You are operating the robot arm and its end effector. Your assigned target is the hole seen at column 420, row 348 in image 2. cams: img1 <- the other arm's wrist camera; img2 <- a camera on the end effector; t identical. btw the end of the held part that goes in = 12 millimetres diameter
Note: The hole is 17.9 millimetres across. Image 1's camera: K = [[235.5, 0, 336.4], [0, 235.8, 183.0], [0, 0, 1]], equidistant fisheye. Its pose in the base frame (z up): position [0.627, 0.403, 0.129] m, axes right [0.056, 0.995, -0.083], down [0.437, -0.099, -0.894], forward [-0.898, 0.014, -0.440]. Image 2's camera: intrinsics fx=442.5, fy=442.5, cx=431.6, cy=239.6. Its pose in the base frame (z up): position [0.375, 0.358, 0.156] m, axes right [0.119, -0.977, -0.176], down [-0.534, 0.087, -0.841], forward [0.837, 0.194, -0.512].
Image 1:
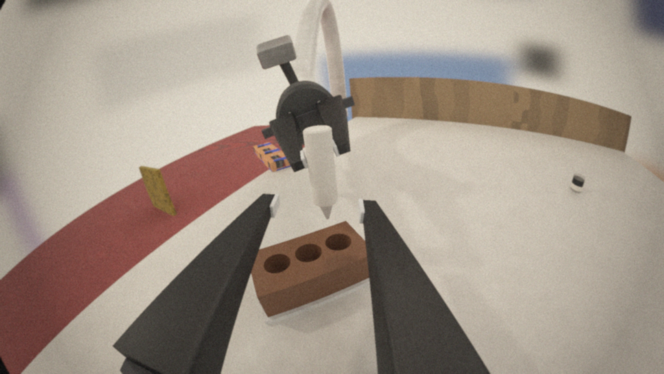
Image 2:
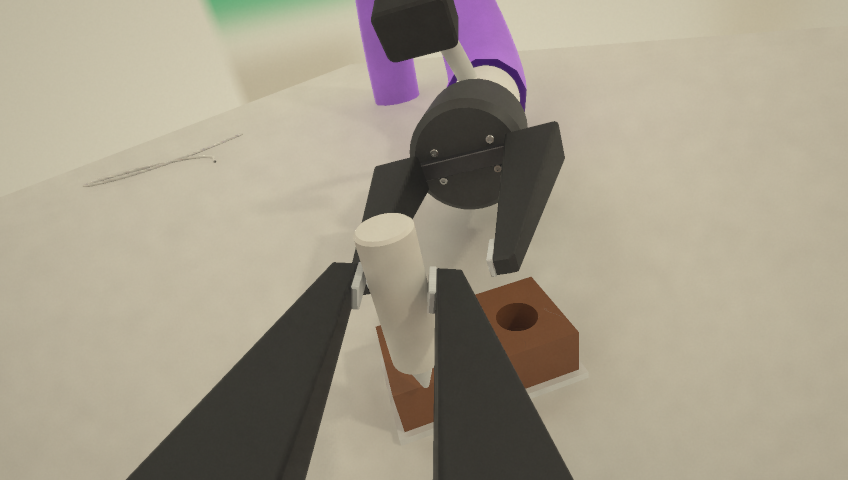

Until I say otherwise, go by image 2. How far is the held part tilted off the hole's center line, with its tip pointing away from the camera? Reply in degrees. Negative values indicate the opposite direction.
0
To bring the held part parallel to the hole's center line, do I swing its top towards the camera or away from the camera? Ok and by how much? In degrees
0 degrees
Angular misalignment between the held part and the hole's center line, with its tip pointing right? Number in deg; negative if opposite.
0
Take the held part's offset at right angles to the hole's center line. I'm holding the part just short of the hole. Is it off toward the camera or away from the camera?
It's off toward the camera.
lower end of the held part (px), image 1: (327, 218)
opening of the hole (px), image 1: (338, 241)
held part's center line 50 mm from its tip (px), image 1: (320, 154)
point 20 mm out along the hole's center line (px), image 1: (335, 217)
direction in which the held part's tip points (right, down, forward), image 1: [0.08, 0.89, 0.44]
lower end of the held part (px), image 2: (426, 385)
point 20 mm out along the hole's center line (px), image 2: (410, 312)
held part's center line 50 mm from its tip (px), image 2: (396, 275)
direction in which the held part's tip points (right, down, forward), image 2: [0.18, 0.84, 0.51]
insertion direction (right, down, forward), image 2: [0.18, 0.84, 0.51]
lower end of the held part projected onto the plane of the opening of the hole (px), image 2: (428, 393)
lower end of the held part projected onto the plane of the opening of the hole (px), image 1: (328, 223)
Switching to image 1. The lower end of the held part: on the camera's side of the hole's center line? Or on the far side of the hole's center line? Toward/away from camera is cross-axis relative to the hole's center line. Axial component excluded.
far side
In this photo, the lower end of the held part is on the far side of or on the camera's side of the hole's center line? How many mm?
far side, 22.8 mm
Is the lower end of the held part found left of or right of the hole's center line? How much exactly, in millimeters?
left, 5.5 mm
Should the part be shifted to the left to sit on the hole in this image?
No
